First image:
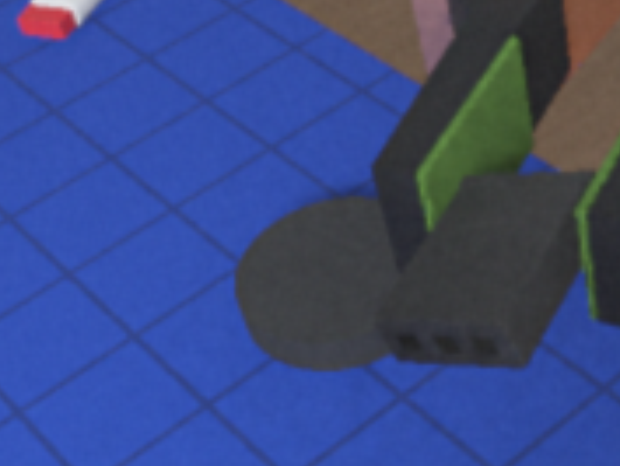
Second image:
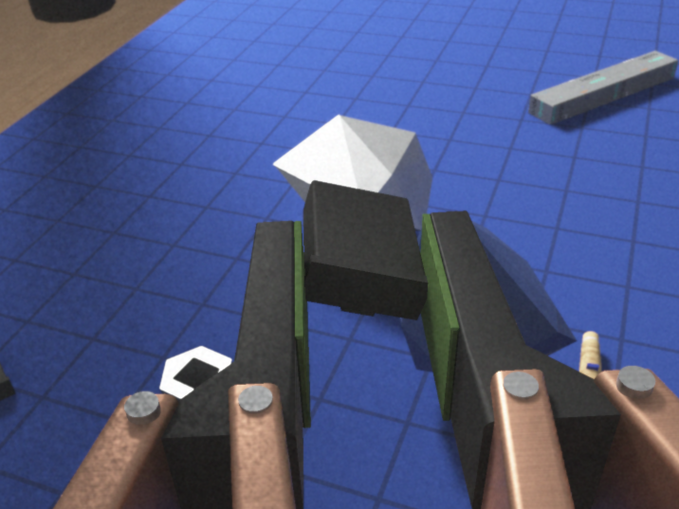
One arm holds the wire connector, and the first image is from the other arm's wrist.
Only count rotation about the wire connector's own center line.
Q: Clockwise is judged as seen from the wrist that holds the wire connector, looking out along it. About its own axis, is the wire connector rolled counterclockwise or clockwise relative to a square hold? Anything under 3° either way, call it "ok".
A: clockwise
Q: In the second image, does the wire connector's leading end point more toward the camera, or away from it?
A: away
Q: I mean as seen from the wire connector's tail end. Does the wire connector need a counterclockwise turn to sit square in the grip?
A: yes
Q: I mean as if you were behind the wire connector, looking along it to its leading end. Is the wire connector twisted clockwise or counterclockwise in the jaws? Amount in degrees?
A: clockwise, 17°
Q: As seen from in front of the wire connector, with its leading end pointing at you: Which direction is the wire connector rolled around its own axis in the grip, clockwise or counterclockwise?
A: counterclockwise
